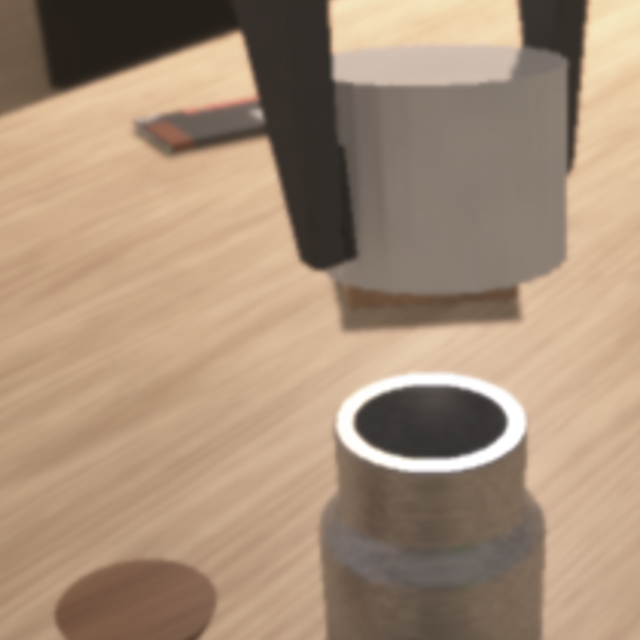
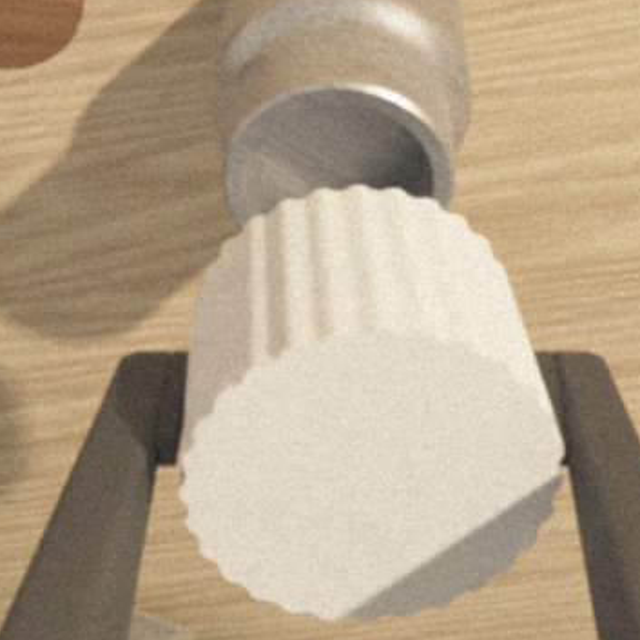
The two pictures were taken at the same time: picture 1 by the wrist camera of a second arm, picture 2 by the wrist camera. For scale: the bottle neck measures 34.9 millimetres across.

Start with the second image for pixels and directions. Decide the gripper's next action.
Swing the held lid's rear end 4° left and 7° away from the camera, pivoting on its leading end. Shift the held lid 2.4 mm left and 0.9 mm toward the camera. Then guide it straight on.
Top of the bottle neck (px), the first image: x=431, y=420
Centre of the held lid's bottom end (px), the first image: x=442, y=257
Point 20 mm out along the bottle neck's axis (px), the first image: x=429, y=317
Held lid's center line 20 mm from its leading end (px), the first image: x=437, y=132
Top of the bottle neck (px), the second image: x=338, y=186
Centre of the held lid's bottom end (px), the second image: x=353, y=327
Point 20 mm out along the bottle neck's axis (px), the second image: x=336, y=271
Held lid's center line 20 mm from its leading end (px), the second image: x=365, y=426
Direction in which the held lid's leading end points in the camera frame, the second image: [-0.08, -0.53, 0.85]
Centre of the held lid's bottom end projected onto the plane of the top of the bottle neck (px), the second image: x=354, y=191
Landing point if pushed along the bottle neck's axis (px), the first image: x=444, y=417
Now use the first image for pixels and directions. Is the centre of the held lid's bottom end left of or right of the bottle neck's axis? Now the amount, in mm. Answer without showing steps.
2.4 mm right
